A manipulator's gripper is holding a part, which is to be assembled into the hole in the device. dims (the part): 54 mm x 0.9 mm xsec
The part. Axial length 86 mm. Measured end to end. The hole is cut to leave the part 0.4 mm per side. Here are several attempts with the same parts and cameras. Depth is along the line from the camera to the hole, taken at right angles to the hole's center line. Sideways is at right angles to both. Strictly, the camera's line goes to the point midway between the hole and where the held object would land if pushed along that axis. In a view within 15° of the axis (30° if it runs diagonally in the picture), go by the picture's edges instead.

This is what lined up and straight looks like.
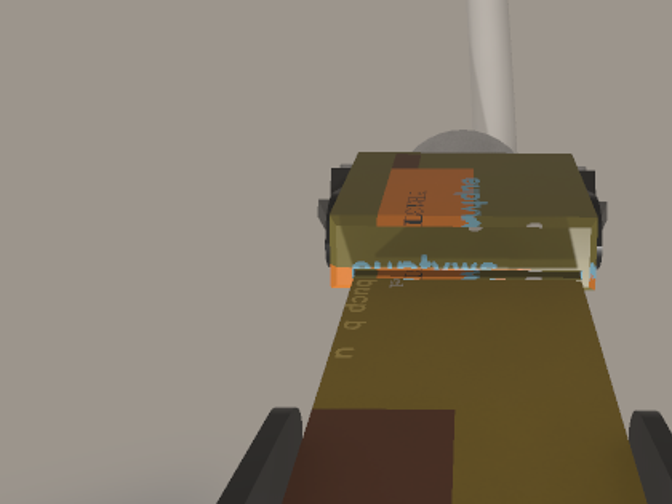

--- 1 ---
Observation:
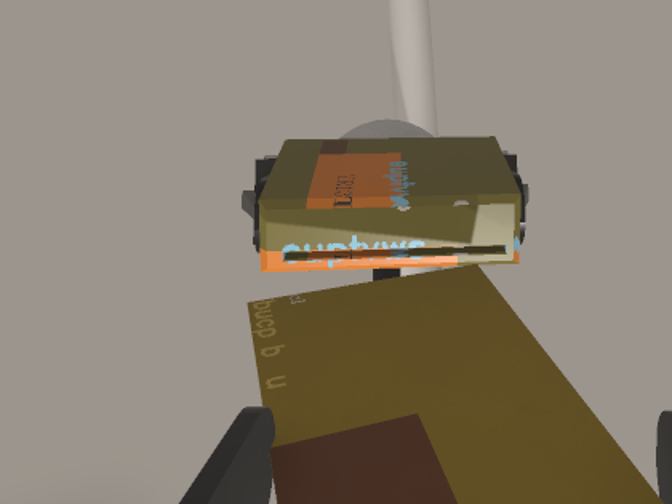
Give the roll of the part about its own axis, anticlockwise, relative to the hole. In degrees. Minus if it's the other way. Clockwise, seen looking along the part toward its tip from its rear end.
0
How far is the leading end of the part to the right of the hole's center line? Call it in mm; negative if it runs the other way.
-7
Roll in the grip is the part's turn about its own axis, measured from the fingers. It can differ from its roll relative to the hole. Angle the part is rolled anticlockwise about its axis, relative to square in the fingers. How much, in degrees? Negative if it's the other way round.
0
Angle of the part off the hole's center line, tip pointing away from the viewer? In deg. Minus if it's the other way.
0
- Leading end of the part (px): (368, 283)

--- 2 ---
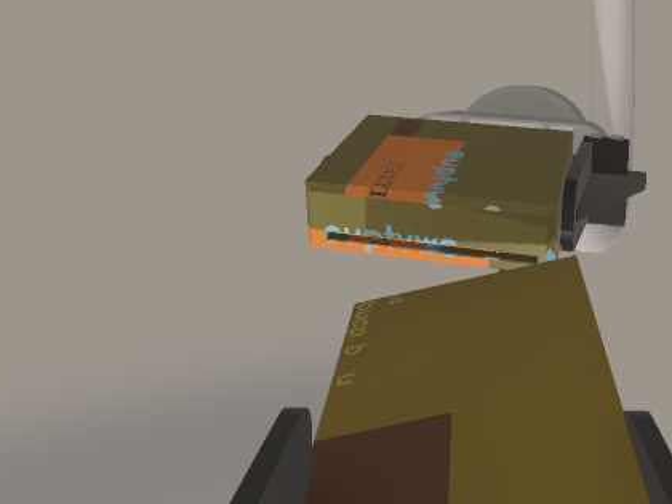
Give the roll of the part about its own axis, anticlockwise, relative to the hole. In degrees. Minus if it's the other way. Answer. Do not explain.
14
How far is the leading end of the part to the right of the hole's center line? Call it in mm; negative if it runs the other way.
11
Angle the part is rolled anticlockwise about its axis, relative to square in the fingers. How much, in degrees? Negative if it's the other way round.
14
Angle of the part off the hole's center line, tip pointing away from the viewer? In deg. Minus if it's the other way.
10
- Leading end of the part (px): (465, 280)

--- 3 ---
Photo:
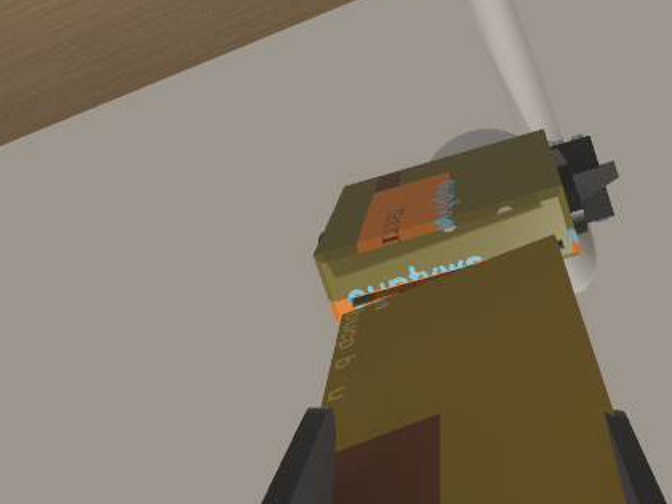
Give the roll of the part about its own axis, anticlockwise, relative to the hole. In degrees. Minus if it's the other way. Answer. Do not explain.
5
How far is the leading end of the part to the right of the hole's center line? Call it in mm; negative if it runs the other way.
-2
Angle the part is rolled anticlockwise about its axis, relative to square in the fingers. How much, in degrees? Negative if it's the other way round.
22
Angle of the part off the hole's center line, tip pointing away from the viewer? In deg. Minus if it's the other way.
-1
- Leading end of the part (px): (448, 275)
